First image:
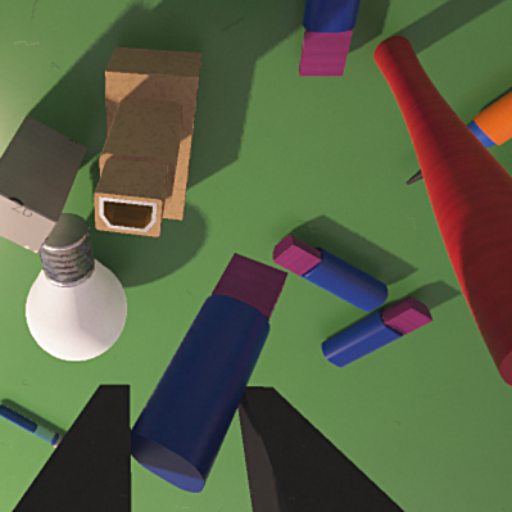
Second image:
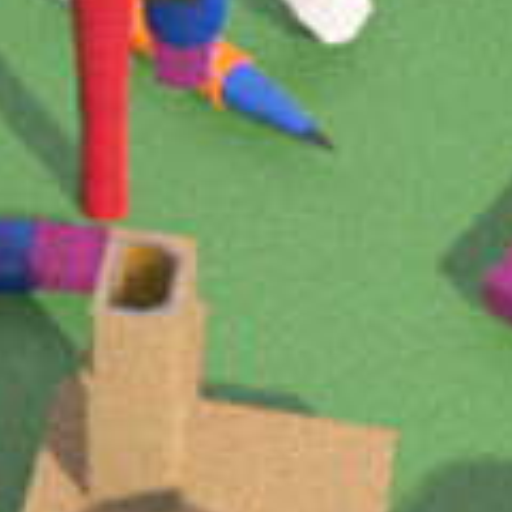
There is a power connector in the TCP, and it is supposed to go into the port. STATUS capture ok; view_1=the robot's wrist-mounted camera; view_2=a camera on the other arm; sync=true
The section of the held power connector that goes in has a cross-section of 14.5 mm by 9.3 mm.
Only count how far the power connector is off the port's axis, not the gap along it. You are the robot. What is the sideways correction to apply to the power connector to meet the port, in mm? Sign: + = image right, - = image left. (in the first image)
-38.5 mm
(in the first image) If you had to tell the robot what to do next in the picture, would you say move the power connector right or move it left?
I'd say move it left.
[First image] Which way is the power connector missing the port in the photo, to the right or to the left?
It's missing it to the right.
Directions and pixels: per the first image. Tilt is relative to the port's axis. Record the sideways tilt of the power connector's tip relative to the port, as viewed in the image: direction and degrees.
Right, 20°
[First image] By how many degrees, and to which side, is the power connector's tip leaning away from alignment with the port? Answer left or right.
20 degrees, right
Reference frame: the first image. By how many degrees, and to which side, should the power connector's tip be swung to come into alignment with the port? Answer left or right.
20 degrees, left
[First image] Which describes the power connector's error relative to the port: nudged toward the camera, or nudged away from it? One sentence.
It's nudged away from the camera.
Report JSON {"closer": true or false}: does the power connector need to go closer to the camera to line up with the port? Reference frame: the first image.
{"closer": true}
